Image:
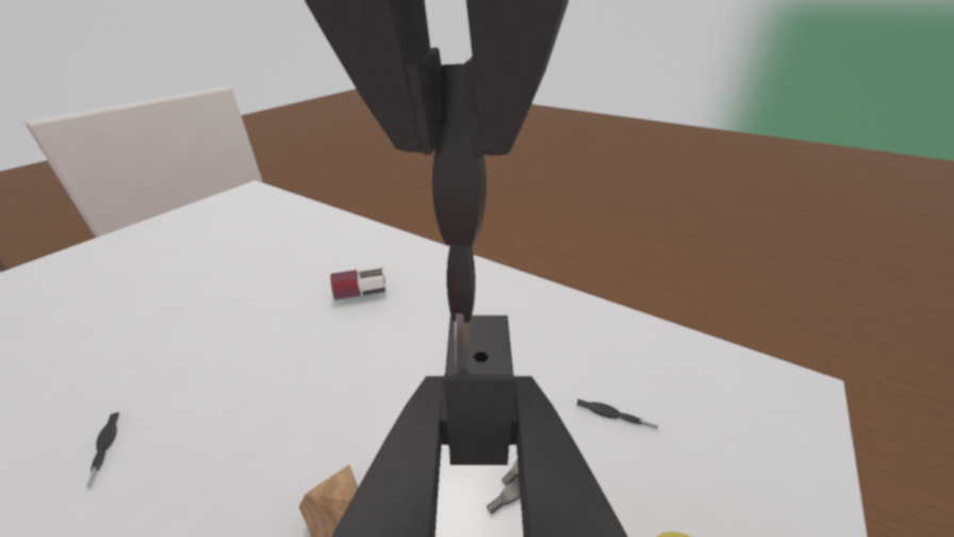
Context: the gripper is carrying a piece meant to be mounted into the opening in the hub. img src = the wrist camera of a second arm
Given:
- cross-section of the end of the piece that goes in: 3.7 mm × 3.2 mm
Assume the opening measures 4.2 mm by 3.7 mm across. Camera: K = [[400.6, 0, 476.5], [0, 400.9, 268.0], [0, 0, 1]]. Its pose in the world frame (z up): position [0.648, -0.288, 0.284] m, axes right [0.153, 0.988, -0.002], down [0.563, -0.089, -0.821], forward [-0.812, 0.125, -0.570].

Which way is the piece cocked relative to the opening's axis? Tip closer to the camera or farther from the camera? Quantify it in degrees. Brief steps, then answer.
If it were straight, the piece would be seen about 43° from end-on
It's seen about 57° from end-on
Its tail end leans 57 - 43 = 14° farther from the camera, so its tip points closer to the camera
So: 14° closer

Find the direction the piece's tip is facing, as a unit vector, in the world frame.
[0.26, -0.04, -0.97]

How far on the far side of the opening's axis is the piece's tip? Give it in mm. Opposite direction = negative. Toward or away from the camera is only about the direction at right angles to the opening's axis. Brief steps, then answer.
Tip at [462, 364], opening at [481, 356]
Gap along the axis ≈ 2.0 mm
Pushed straight in, it lands at [462, 370]
Its miss has a component of 13.1 px closer to the camera
Scale that way ≈ 2.84 px/mm
Offset = 13.1 / 2.84 = 4.6 mm
So: -4.6

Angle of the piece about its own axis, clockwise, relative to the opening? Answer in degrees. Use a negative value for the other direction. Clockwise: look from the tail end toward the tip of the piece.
16

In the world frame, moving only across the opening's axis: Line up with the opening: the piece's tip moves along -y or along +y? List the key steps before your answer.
Move right ≈ 4.9 mm, along [0.14, 0.99, 0.00]
Move farther from the camera ≈ 4.6 mm, along [-0.99, 0.14, -0.03]
y: 4.9 × 0.99 + 4.6 × 0.14 = 5.5 mm
So: +y

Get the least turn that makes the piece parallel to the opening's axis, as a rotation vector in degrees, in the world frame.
[2, 13, 0]

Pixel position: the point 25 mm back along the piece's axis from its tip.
[460, 272]

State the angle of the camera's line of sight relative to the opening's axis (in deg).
44

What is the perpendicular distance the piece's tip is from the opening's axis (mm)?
6.7
